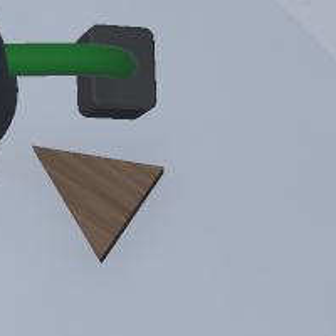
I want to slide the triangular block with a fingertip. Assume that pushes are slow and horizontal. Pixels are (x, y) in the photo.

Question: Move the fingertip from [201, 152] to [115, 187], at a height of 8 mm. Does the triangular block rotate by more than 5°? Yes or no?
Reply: No
